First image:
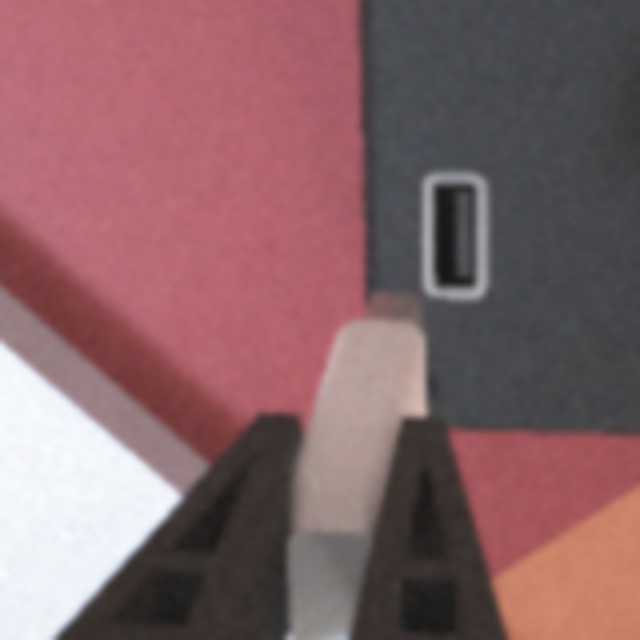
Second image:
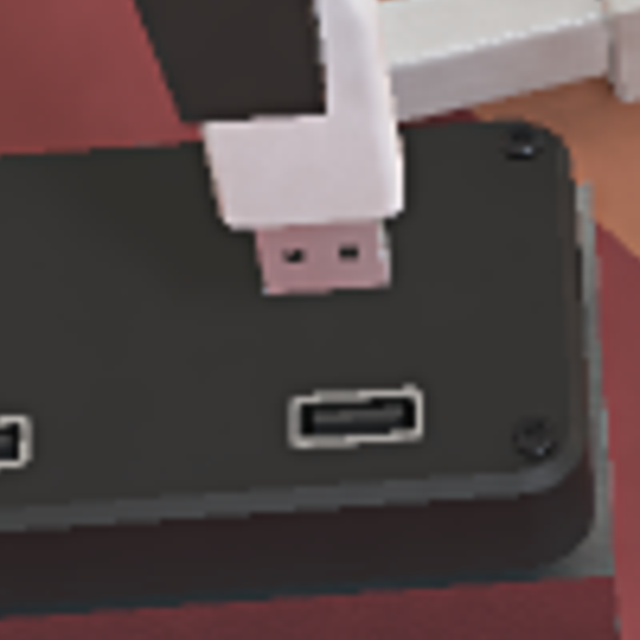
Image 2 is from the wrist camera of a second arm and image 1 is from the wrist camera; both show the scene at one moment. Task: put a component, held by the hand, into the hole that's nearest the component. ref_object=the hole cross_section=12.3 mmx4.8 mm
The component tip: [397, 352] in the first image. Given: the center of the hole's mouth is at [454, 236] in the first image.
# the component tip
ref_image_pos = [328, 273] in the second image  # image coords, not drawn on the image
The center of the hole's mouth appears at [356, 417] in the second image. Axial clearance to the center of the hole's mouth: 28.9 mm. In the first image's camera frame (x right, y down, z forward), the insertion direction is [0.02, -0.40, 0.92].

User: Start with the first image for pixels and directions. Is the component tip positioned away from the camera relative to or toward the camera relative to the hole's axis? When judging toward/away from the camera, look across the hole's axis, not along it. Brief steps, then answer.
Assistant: The first image: tip at [397, 352], hole at [454, 236]
The second image: tip at [328, 273], hole at [356, 417]
Let g be the gap along the axis, d the offset away from the first image's camera, and s the offset to the right in the first image
s ≈ -3.0 mm
In the first image it looks 11.5 mm out along the axis: 0.37 g + 0.93 d + 0.02 s = 11.5
In the second image it looks 14.4 mm out along the axis: 0.59 g - 0.29 d + 0.76 s = 14.4
Solving: g = 28.8 mm, d = 1.0 mm
Answer: away
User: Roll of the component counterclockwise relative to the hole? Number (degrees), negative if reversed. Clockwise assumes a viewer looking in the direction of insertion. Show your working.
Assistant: Across its tip, its midline runs from [373, 351] to [421, 352]
Matched to the hole, that would run from [373, 351] to [421, 352]
So it's rolled about 0°
Answer: 0
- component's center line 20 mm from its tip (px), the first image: [372, 454]
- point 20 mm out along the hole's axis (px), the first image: [439, 310]
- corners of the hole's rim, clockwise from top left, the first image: [432, 181], [477, 182], [477, 290], [433, 288]
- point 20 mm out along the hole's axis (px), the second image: [334, 302]
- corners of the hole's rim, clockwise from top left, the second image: [298, 403], [414, 395], [414, 432], [298, 440]
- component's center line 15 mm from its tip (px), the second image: [309, 175]
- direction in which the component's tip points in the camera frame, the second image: [0.04, 0.62, 0.79]
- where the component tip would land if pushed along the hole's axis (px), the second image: [360, 442]
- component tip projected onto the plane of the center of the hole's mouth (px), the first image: [425, 239]
